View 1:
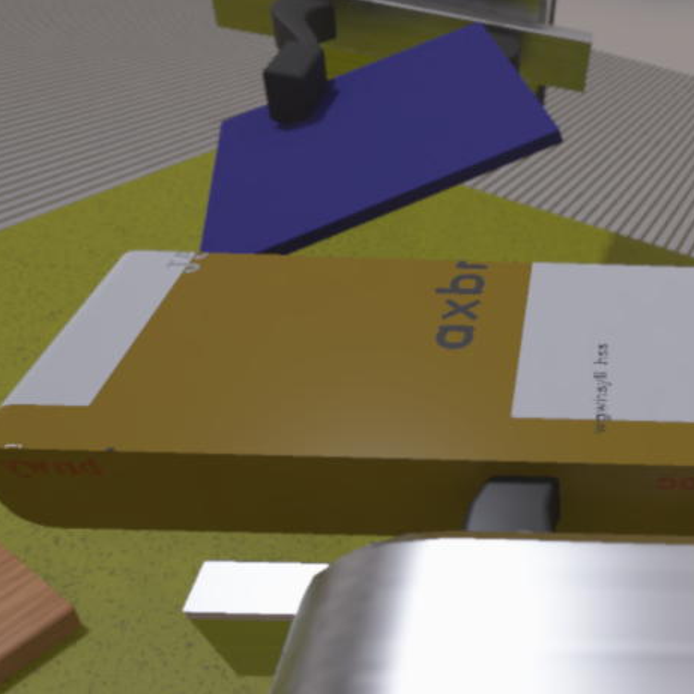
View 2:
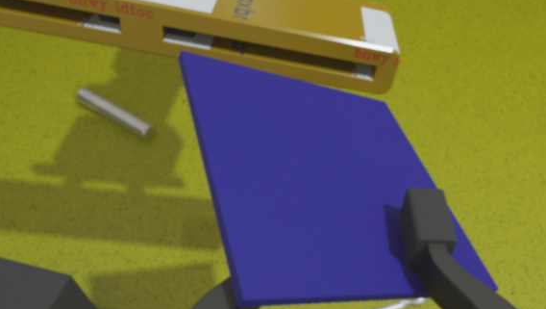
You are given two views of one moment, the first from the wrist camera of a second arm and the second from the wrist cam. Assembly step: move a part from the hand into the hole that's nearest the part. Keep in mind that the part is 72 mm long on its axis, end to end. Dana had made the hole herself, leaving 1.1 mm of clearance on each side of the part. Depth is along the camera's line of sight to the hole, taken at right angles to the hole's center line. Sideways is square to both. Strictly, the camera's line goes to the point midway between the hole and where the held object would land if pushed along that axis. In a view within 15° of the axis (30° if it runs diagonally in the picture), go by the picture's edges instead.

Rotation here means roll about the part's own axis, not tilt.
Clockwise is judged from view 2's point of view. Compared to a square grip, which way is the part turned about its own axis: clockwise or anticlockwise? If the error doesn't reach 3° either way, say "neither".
clockwise
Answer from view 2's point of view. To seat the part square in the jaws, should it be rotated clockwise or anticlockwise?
anticlockwise
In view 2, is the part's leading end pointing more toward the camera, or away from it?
away
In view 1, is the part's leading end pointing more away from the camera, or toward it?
toward
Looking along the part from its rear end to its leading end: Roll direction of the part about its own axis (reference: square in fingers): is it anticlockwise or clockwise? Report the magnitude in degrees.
clockwise, 26°
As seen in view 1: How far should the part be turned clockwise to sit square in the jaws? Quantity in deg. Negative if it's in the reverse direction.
26
